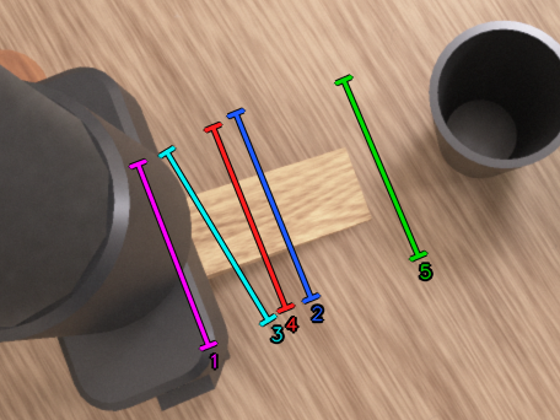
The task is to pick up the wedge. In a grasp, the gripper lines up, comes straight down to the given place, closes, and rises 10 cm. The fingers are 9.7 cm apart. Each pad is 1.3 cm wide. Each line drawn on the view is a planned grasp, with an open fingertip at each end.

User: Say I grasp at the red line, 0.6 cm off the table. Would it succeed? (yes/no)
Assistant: yes
